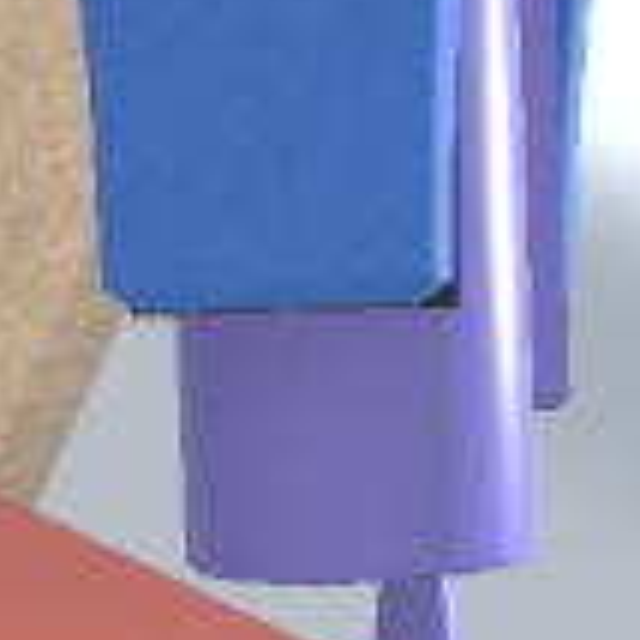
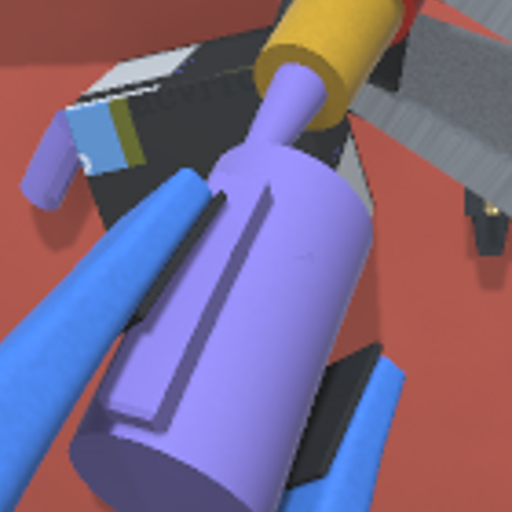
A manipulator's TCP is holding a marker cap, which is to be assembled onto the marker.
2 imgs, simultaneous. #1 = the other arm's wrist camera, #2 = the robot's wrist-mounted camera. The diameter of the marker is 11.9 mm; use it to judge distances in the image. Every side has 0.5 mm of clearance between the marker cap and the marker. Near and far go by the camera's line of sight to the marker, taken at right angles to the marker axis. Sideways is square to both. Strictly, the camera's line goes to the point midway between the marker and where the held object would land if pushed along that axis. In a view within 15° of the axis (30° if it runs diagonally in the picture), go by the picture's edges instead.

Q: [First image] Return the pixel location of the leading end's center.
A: (362, 559)
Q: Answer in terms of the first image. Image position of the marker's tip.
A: (415, 565)
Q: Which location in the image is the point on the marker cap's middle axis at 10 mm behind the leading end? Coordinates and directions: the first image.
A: (353, 348)
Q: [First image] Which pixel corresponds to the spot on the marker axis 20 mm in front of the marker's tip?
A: (409, 162)
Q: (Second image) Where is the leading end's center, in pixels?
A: (292, 208)
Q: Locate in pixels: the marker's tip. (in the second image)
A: (258, 158)
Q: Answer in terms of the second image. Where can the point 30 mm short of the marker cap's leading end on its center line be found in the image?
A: (176, 471)
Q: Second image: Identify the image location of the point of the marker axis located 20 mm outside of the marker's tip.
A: (170, 314)
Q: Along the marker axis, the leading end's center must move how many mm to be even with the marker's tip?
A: 1 mm
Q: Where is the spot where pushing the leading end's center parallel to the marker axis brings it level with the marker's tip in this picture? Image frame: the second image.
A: (295, 202)
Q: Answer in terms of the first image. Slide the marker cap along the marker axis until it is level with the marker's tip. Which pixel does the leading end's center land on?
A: (362, 578)
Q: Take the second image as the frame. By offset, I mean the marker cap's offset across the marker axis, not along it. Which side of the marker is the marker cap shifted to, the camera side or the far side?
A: The far side, 3 mm.
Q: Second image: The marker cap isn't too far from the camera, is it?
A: Yes, it is.
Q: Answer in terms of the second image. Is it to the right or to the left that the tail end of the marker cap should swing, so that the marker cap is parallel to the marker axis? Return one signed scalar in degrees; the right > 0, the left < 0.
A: -1
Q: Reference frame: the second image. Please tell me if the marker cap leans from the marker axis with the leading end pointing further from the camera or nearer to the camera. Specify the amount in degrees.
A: nearer, 1°
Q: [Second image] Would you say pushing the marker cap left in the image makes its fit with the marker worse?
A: No
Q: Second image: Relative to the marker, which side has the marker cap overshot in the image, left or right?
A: Right
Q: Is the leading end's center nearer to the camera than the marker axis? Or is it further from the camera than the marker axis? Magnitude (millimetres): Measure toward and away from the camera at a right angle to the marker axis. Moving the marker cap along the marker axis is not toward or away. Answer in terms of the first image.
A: nearer, 5 mm
